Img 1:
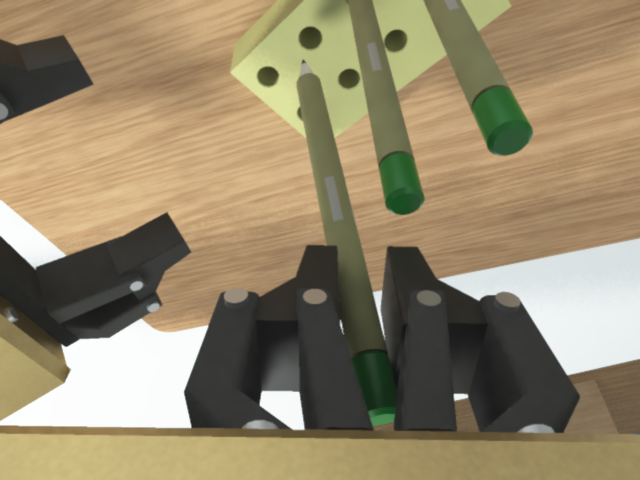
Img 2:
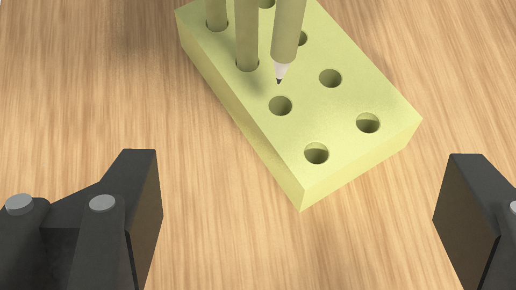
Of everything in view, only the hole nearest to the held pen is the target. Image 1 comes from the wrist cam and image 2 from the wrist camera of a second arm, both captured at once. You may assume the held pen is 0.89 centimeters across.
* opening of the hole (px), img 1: (310, 38)
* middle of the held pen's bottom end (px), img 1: (303, 60)
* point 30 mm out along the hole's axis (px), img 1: (312, 77)
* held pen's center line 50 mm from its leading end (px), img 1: (322, 146)
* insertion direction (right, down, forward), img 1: [-0.04, -0.76, 0.65]
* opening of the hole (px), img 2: (280, 105)
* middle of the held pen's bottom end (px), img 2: (278, 83)
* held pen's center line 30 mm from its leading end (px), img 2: (288, 22)
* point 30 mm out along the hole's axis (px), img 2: (284, 60)
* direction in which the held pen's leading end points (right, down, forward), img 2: [-0.07, 0.53, 0.84]
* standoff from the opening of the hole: 20.0 mm
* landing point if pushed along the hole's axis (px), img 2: (276, 111)
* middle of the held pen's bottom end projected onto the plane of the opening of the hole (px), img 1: (302, 35)
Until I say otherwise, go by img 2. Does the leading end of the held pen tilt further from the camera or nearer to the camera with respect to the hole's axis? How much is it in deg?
nearer, 6 degrees
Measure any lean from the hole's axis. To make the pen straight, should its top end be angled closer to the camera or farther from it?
It should be angled closer to the camera.
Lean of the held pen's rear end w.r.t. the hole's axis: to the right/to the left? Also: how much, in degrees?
right, 3 degrees
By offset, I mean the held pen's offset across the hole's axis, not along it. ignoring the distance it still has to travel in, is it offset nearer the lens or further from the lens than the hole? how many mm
nearer the lens, 3.1 mm
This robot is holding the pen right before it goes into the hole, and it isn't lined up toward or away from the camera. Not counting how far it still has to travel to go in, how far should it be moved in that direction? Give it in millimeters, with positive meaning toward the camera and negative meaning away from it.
-3.1 mm
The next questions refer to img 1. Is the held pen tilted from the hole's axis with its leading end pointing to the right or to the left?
left
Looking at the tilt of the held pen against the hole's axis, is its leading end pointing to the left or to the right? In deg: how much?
left, 6 degrees
